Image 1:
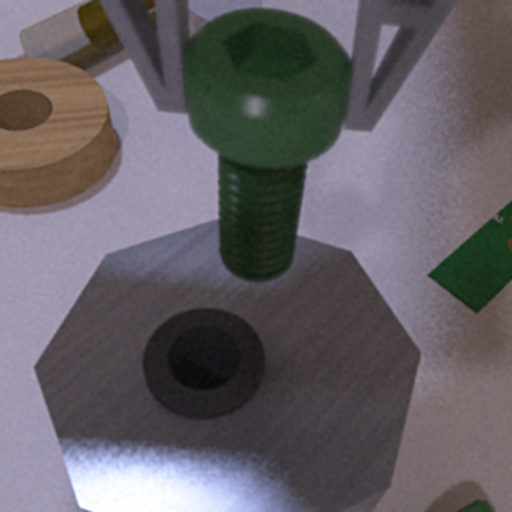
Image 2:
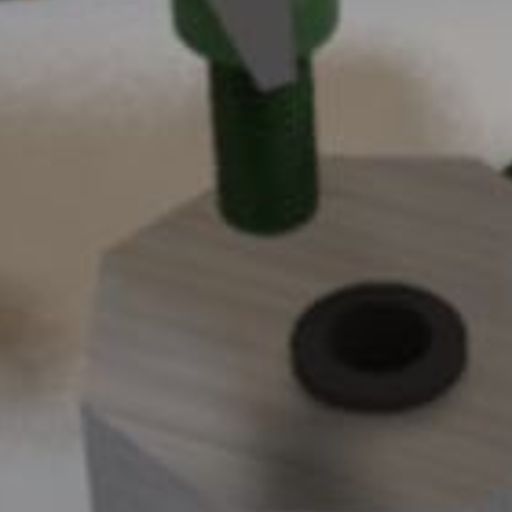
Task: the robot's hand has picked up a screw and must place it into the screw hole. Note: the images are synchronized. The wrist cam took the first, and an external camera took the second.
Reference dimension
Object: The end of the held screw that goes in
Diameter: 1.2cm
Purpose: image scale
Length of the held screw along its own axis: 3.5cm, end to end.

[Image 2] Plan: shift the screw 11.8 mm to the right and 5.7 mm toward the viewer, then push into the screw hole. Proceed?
Yes. It's already straight, so go ahead.
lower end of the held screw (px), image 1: (256, 254)
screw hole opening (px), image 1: (204, 357)
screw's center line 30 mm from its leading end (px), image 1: (267, 91)
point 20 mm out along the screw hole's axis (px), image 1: (197, 289)
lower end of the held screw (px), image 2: (269, 206)
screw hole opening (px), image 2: (378, 337)
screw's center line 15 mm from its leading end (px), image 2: (262, 102)
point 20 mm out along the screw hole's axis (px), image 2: (373, 205)
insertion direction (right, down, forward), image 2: [-0.03, 0.76, 0.65]
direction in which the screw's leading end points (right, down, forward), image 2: [-0.03, 0.77, 0.64]
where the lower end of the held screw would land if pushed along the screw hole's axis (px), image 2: (275, 310)
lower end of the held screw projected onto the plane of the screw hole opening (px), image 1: (254, 309)
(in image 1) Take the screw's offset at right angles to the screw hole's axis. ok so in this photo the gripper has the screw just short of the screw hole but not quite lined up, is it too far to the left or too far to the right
too far to the right
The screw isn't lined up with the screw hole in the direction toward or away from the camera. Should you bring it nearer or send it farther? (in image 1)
Nearer
